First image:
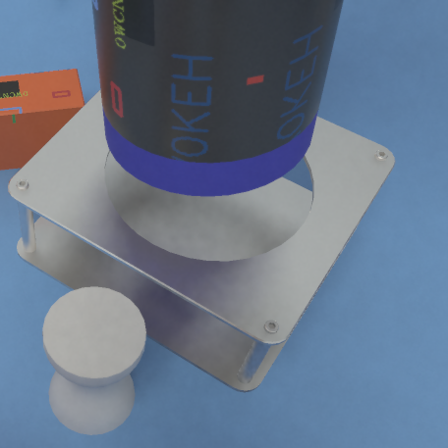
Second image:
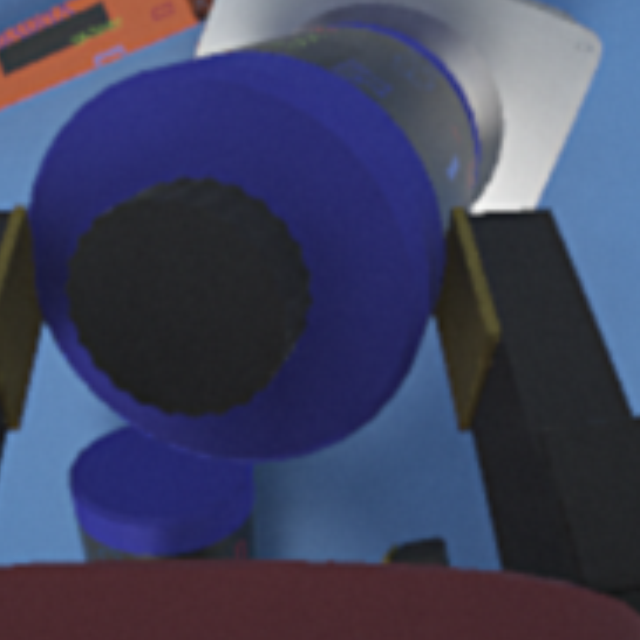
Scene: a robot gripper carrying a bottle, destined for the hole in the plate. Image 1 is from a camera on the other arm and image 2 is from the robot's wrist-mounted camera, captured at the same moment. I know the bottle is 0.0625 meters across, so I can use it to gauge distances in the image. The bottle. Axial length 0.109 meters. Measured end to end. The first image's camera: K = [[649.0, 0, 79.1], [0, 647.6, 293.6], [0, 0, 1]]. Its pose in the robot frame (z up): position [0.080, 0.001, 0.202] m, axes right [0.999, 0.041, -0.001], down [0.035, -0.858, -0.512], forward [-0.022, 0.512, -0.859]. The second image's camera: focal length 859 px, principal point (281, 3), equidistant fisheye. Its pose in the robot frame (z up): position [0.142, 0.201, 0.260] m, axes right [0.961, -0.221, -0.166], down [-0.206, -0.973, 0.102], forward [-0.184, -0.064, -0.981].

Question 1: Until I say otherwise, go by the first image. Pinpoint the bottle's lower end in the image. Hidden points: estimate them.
(206, 128)
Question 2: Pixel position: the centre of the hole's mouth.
(208, 174)
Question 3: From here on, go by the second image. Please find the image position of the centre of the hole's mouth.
(374, 131)
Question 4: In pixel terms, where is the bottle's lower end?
(353, 148)
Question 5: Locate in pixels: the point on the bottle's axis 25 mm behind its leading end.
(328, 171)
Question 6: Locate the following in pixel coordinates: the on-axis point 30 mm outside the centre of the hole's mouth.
(366, 162)
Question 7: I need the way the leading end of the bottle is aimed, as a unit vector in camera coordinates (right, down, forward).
[0.29, -0.04, 0.96]
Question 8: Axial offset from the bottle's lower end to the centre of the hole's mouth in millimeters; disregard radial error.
20 mm
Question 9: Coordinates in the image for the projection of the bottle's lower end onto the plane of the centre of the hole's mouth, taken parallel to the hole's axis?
(359, 129)
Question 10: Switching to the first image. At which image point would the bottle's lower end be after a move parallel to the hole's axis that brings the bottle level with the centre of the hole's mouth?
(196, 171)
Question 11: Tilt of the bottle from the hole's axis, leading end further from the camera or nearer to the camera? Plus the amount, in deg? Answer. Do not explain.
3.6° nearer
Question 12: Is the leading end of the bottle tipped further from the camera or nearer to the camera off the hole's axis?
nearer
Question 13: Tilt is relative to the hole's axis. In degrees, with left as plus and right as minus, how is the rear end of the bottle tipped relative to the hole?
+7.5°
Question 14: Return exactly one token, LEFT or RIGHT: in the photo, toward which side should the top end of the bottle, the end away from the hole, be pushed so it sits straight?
RIGHT
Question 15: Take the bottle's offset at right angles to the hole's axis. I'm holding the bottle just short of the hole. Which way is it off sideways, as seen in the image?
Left.
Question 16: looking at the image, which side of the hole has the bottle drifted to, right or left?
left
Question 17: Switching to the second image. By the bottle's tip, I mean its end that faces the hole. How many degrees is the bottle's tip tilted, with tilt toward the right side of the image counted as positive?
7.5°
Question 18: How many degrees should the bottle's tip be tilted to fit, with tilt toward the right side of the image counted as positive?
-7.5°
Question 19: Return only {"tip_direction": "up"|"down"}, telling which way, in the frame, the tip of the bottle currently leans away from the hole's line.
{"tip_direction": "down"}
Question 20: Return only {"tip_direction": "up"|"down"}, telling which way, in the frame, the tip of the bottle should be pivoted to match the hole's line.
{"tip_direction": "up"}
